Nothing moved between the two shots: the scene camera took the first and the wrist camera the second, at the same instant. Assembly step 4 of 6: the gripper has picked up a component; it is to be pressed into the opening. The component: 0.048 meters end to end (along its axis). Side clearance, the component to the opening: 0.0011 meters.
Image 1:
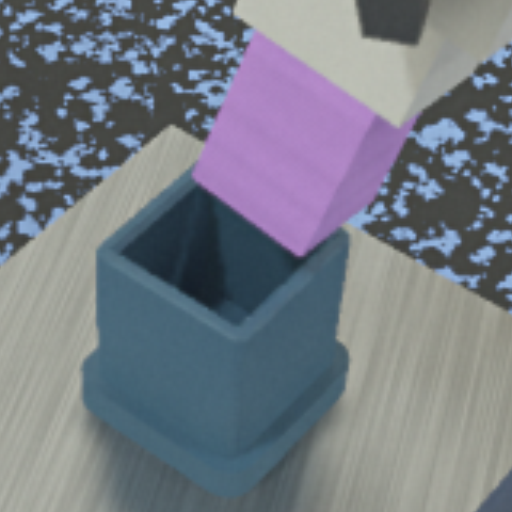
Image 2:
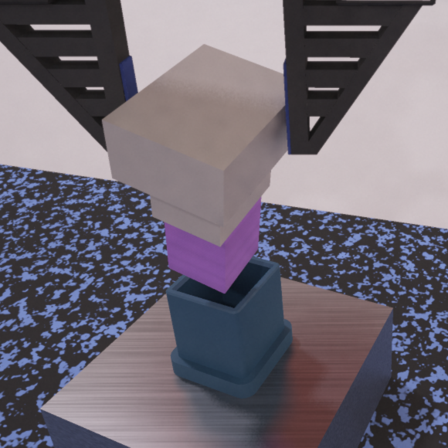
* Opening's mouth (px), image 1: (223, 241)
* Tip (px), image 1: (281, 192)
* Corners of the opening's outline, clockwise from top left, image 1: (118, 248), (210, 168), (329, 235), (238, 321)
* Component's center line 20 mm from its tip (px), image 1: (350, 49)
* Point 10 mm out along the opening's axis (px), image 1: (228, 179)
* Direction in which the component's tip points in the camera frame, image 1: [-0.26, 0.71, 0.66]
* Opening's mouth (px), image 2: (224, 276)
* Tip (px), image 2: (214, 259)
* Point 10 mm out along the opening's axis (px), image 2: (220, 244)
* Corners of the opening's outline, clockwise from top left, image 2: (175, 288), (216, 251), (270, 265), (233, 305)
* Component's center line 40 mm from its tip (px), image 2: (213, 132)
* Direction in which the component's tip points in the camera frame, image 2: [-0.16, 0.73, 0.67]
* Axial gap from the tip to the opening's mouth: 0.0097 m
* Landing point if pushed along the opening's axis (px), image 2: (219, 291)
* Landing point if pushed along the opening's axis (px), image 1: (275, 253)

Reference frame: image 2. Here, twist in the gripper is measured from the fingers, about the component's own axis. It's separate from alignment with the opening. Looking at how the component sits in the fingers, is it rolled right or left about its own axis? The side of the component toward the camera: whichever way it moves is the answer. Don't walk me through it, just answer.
Left

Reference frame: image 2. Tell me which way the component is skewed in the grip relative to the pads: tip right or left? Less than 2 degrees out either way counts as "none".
Left

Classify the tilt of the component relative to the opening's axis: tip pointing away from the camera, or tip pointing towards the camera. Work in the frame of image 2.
Away

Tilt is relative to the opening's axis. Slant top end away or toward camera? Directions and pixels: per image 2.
away

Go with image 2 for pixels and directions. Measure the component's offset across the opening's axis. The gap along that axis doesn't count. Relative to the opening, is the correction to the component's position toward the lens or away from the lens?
Away from the lens

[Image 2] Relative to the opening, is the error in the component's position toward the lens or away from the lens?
Toward the lens

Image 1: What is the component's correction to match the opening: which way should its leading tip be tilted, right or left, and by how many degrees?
Right, 16.3 degrees
